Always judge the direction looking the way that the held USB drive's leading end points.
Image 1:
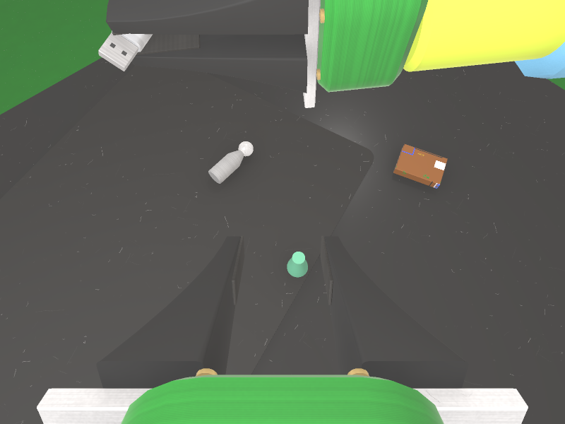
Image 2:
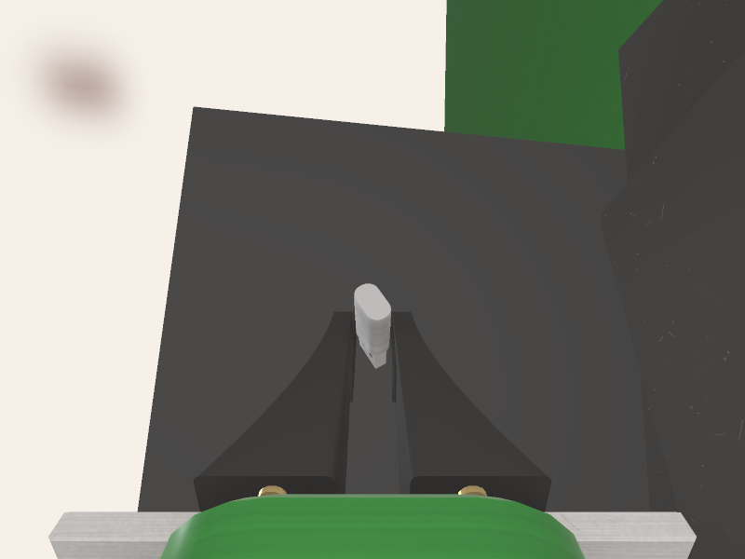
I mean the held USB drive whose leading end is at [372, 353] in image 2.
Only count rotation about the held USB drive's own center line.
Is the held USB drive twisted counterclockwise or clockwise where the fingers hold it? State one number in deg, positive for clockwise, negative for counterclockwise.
-31
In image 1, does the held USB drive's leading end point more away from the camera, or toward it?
Toward
